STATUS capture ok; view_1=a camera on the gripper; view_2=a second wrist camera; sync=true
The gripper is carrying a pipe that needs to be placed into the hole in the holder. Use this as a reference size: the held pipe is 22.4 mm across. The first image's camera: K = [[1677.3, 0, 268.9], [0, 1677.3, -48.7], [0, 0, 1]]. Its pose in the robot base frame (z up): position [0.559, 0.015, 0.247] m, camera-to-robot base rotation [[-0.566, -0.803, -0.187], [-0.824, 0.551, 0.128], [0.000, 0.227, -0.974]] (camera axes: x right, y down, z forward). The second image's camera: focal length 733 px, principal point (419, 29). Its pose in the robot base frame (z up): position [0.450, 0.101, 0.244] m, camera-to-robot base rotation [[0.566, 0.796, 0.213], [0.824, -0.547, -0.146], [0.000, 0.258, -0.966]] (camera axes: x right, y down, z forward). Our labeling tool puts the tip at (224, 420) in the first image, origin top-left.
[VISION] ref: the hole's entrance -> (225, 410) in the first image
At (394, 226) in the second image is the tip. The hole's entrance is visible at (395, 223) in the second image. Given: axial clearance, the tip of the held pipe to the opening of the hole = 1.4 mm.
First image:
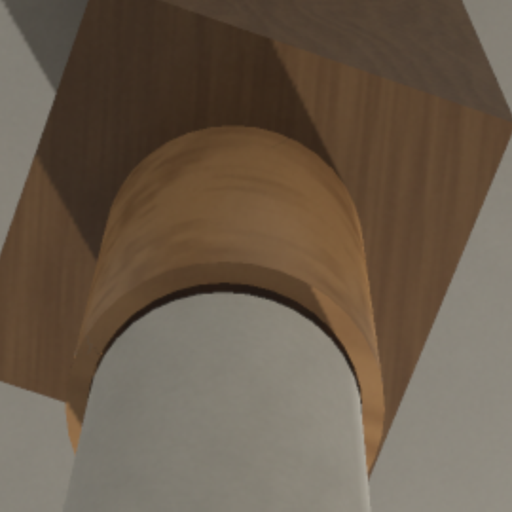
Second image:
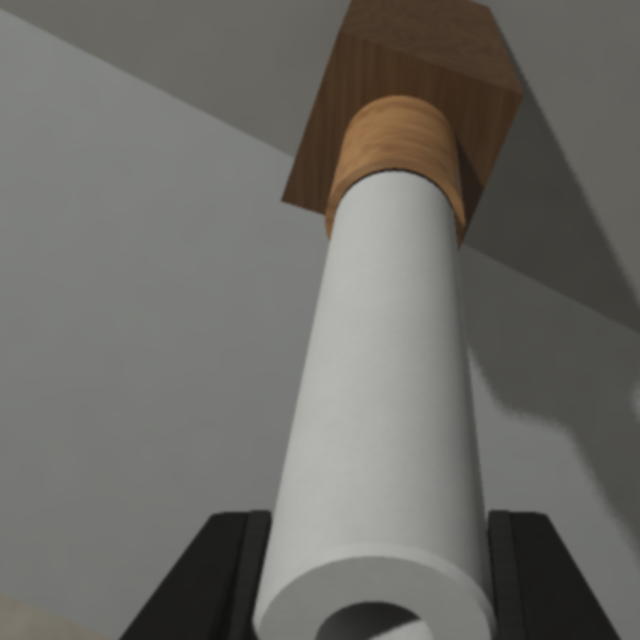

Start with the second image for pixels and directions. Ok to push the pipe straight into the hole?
Yes. It's lined up and straight, so push it straight in.
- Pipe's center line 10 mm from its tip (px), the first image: (220, 486)
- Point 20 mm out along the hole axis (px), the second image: (390, 287)
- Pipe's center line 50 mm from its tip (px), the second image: (384, 442)
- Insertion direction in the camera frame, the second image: [0.00, -0.26, 0.97]
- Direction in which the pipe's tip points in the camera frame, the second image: [-0.01, -0.26, 0.97]
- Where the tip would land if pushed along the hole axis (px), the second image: (395, 222)
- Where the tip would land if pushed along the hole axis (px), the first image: (225, 411)

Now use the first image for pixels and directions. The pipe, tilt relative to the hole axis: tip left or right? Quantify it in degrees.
0 degrees
